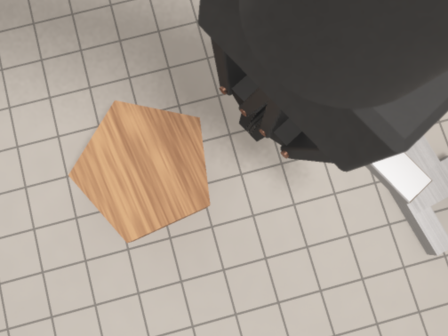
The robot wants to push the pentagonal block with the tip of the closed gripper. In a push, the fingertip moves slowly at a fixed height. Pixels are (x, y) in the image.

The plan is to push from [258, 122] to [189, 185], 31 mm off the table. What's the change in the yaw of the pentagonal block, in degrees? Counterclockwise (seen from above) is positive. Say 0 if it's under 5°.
-21
